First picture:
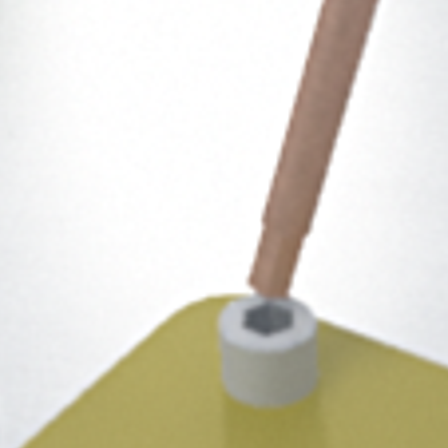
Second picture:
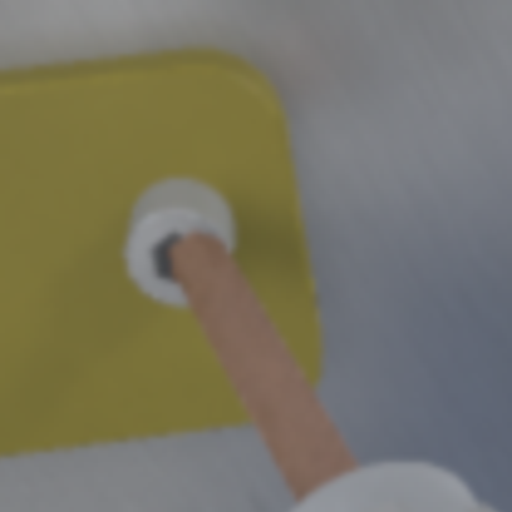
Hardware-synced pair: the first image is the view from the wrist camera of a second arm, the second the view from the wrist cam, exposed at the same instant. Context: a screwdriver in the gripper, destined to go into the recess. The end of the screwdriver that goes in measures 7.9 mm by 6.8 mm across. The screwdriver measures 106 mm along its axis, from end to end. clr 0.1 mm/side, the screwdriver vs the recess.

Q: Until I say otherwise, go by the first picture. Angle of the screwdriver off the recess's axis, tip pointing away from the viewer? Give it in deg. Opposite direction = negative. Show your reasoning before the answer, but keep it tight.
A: If it were straight, the screwdriver would be seen about 53° from end-on
It's seen about 64° from end-on
Its rear end leans 64 - 53 = 11° away from the viewer, so its tip points toward the viewer
Answer: -11
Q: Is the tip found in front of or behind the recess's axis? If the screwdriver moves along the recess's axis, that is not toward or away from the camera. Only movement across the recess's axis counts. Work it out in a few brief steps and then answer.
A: The first picture: tip at [267, 288], recess at [268, 319]
The second picture: tip at [195, 254], recess at [179, 259]
Let g be the gap along the axis, d the offset away from the first picture's camera, and s the offset to the right in the first picture
s ≈ 0.1 mm
In the first picture it looks 4.4 mm out along the axis: 0.79 g + 0.61 d = 4.4
In the second picture it looks -0.9 mm out along the axis: 0.44 g - 0.71 d + 0.55 s = -0.9
Solving: g = 3.1 mm, d = 3.2 mm
Answer: behind
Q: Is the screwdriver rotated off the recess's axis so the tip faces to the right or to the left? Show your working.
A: Tip at [267, 288]
30 mm back along its center line: [322, 97]
If it were straight, that would be at [260, 109]
The difference has a component of 62.6 px to the right
At about 7.41 px/mm, that's 62.6 / 7.41 = 8.4 mm
Its rear end leans asin(8.4 / 30) = 16° that way, so its tip points to the left
Answer: left
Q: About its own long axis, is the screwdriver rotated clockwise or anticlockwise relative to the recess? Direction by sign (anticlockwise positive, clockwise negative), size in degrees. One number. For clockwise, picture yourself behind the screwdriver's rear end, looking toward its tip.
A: -4
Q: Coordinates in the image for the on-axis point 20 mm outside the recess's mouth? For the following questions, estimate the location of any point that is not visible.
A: [263, 203]
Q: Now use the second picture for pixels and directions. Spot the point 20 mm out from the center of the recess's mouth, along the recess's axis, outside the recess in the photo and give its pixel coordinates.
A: [171, 331]
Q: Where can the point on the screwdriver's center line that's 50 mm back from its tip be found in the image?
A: [327, 483]
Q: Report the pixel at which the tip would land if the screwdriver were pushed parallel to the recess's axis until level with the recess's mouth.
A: [196, 244]
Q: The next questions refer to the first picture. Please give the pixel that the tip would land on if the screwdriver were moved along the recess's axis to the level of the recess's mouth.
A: [268, 305]
